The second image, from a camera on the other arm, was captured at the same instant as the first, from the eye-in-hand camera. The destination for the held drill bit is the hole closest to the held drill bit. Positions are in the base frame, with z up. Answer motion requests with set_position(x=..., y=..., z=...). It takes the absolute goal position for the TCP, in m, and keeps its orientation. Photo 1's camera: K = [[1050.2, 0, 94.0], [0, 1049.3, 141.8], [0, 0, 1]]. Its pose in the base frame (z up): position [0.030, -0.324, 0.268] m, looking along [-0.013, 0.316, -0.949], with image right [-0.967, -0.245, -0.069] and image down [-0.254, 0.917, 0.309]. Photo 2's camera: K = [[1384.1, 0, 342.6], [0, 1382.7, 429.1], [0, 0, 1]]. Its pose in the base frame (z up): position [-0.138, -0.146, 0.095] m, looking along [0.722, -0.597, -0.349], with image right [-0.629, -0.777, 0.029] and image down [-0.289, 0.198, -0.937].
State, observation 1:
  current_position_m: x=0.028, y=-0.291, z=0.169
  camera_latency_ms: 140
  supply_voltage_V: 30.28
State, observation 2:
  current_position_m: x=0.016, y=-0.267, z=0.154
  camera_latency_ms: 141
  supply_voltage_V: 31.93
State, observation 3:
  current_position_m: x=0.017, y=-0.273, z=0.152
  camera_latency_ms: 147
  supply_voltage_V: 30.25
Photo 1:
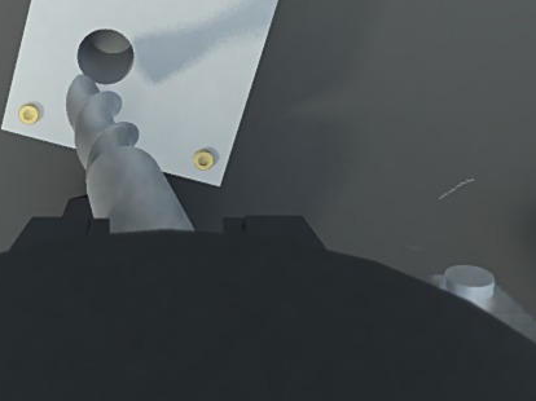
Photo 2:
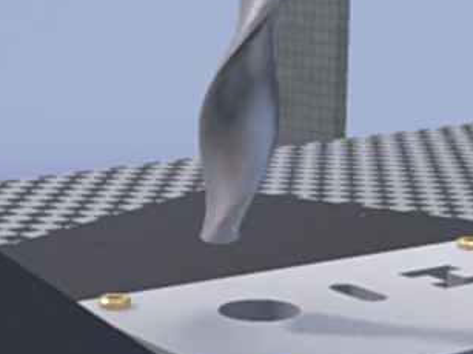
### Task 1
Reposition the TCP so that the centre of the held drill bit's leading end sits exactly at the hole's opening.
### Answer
set_position(x=0.016, y=-0.280, z=0.140)
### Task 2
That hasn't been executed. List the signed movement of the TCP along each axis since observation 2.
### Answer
x=0.001, y=-0.006, z=-0.002
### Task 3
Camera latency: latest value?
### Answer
147 ms
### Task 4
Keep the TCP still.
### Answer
set_position(x=0.017, y=-0.273, z=0.152)
